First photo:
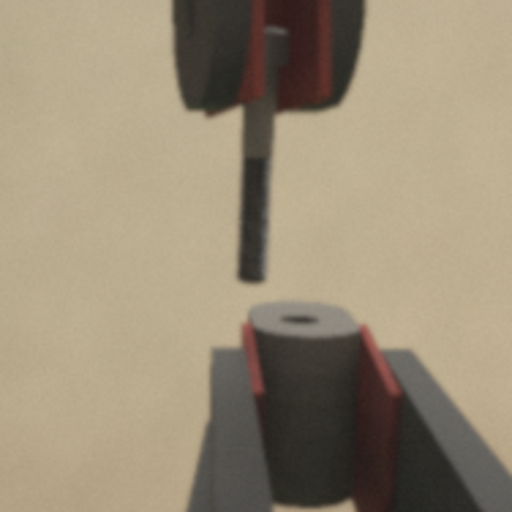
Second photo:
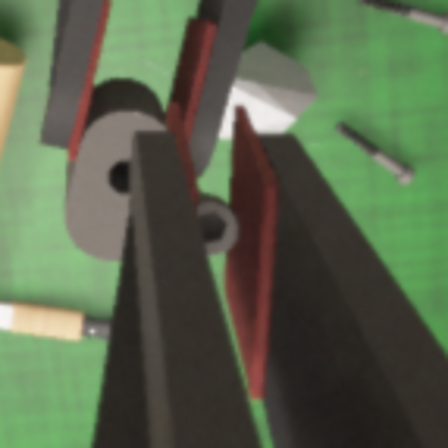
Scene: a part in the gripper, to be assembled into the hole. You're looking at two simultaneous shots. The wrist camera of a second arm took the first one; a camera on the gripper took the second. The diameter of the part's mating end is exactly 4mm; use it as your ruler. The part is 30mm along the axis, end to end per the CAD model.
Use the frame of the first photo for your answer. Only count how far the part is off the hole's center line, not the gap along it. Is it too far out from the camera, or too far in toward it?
Too far in toward the camera, 2.4 mm.
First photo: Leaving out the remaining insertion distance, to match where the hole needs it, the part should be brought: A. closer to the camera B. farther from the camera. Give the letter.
B
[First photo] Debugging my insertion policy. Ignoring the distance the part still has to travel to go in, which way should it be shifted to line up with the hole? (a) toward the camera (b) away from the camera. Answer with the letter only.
b
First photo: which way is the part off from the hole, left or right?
left
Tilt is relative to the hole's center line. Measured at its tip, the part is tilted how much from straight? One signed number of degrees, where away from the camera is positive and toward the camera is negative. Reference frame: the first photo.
+10°
